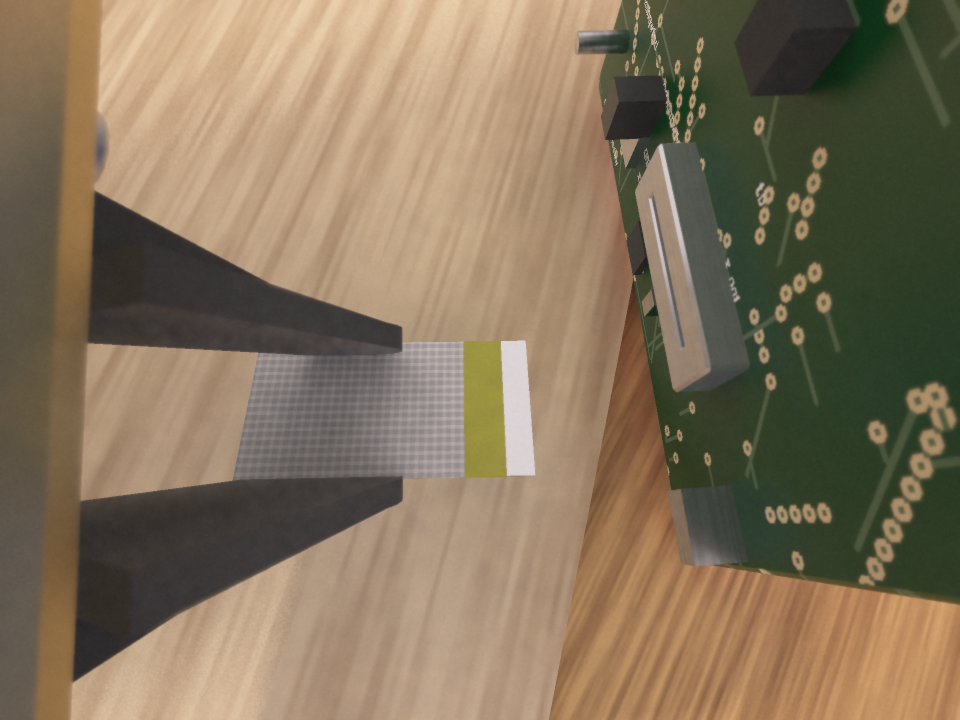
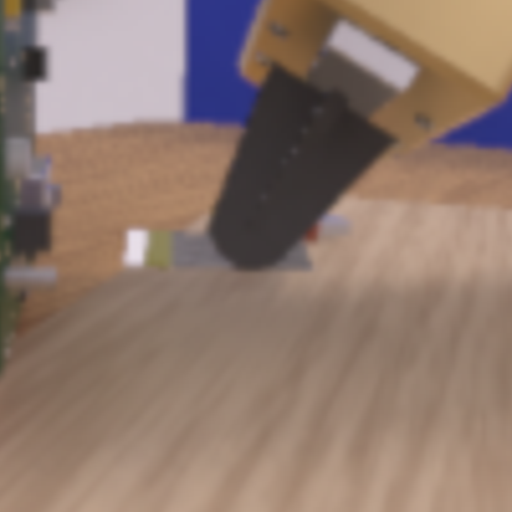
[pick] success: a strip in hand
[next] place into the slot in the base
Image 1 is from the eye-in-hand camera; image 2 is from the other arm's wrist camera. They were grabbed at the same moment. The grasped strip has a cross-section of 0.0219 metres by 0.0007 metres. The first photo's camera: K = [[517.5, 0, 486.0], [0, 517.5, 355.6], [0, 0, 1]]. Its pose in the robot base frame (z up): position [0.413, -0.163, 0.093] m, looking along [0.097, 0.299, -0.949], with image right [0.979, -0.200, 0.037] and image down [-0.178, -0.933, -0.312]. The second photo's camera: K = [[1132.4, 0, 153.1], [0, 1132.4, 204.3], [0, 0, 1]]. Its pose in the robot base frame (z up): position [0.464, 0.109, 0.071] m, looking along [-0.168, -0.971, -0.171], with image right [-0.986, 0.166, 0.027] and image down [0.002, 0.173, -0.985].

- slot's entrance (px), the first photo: (665, 267)
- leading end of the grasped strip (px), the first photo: (529, 404)
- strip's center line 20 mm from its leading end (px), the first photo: (397, 406)
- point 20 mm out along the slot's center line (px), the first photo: (517, 275)
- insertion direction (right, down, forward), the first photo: [1.00, -0.06, 0.06]
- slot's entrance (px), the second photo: (48, 189)
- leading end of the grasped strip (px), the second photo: (127, 247)
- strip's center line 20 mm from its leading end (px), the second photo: (213, 249)
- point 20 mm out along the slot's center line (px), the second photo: (139, 191)
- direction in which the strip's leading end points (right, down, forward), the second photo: [-1.00, -0.03, 0.01]
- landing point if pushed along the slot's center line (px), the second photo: (50, 245)
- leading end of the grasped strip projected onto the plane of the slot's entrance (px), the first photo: (645, 396)

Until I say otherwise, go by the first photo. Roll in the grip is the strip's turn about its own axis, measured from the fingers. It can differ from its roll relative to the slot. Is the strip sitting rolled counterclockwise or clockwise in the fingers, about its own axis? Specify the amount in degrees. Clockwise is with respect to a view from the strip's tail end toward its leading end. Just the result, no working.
23 degrees counterclockwise

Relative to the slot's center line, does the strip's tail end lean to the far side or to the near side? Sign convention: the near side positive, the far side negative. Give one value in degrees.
-1

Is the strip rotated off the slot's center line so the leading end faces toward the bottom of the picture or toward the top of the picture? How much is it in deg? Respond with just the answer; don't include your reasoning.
3 degrees down

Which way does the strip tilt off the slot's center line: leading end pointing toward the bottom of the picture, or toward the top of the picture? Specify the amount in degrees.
3 degrees down

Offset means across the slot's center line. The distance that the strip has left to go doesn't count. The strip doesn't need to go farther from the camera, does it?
No, it doesn't.

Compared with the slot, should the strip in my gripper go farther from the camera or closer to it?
It should go closer to the camera.

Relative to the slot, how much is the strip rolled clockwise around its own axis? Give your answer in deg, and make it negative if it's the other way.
-10

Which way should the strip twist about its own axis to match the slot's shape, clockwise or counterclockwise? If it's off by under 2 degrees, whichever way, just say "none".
clockwise

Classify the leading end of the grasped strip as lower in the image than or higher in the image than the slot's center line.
lower

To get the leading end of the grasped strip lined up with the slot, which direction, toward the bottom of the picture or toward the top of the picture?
up
